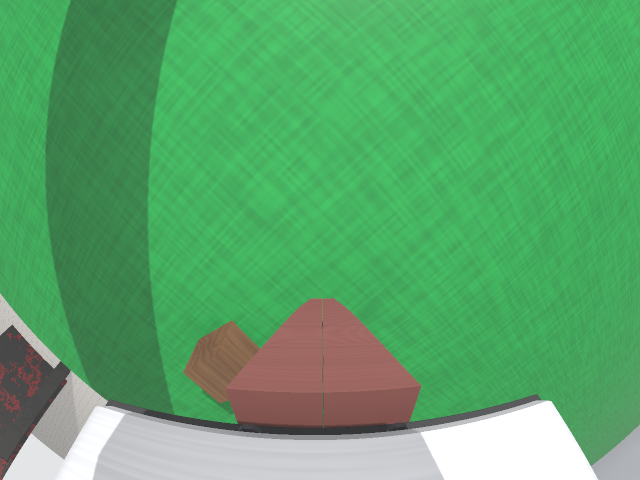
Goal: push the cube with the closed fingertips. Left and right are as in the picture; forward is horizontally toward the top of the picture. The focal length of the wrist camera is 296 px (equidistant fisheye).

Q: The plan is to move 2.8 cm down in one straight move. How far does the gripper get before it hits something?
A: About 1.3 cm

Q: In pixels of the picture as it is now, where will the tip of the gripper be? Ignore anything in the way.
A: (321, 280)

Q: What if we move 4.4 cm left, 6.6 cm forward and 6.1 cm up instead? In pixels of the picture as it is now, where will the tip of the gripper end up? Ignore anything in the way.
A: (88, 197)
